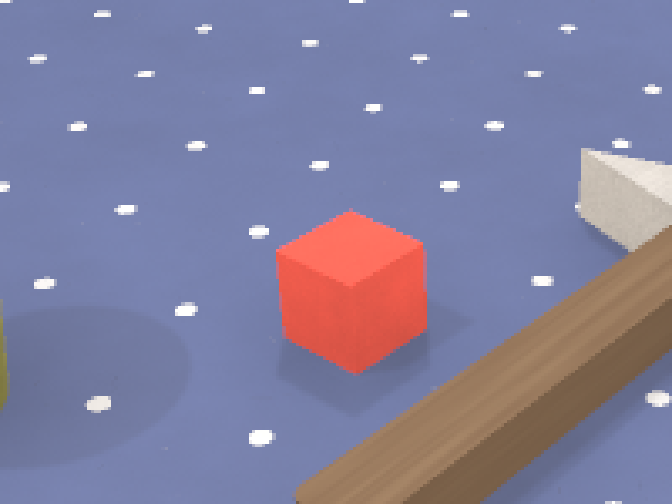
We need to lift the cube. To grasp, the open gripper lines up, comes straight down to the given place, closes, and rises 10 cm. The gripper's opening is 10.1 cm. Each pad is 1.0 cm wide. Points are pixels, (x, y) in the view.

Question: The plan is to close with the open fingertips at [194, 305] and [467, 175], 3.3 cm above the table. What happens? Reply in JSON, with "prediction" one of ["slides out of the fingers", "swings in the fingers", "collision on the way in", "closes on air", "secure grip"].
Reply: {"prediction": "closes on air"}
